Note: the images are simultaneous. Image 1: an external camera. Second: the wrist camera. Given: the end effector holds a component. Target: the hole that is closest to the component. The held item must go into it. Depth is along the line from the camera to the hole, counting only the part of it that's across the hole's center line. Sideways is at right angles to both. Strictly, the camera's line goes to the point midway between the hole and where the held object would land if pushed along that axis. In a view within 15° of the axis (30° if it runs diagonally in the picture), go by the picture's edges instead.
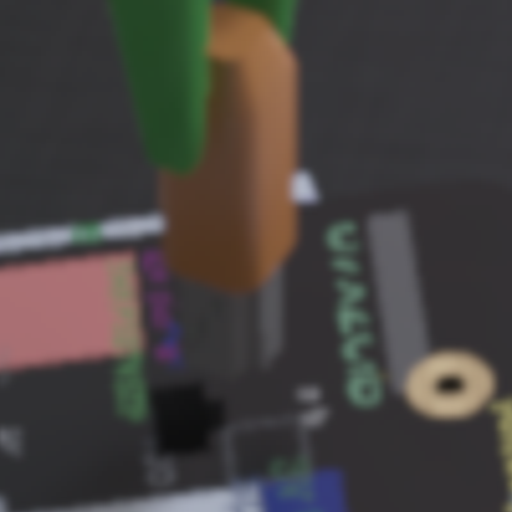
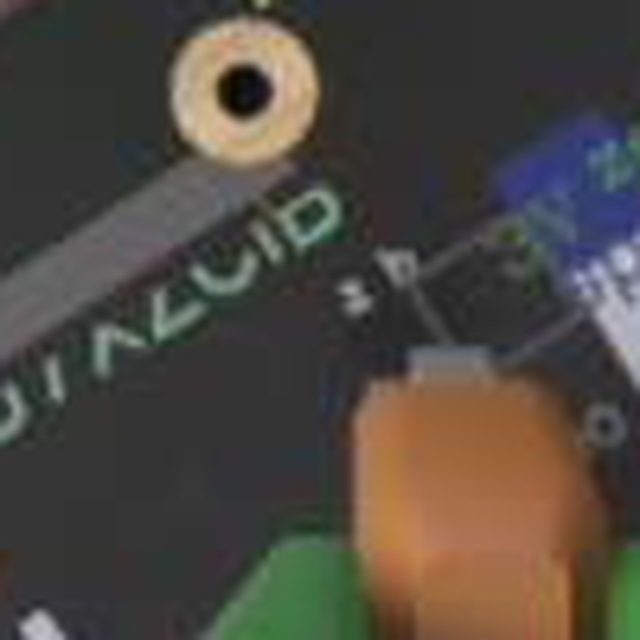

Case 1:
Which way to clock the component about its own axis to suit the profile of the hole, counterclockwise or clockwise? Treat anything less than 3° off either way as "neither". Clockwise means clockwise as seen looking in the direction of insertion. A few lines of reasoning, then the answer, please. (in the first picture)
Across its leading end, its midline runs from [198, 334] to [264, 357]
Matched to the hole, that would run from [194, 347] to [268, 343]
So it's rolled about 31° clockwise
=> Counterclockwise

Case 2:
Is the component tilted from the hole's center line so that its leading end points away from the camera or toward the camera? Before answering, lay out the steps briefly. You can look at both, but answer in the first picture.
Leading end at [231, 345]
30 mm back along its center line: [226, 151]
If it were straight, that would be at [201, 159]
The difference has a component of 5.3 px away from the camera
At about 5.96 px/mm, that's 5.3 / 5.96 = 0.9 mm
Its rear end leans asin(0.9 / 30) = 2° that way, so its leading end points toward the camera
=> Toward
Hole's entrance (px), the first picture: [178, 420]
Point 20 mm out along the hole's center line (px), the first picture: [157, 303]
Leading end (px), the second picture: [449, 423]
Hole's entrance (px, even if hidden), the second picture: [485, 460]
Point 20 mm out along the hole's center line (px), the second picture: [527, 550]
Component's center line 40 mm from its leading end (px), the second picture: [485, 586]
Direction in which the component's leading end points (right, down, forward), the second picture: [0.06, -0.26, 0.96]
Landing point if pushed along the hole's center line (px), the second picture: [429, 379]
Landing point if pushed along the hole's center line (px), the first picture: [241, 410]

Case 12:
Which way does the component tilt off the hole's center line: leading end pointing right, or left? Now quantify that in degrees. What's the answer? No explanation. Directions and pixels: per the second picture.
Right, 3°

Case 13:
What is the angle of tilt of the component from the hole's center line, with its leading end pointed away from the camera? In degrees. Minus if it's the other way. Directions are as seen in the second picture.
+5
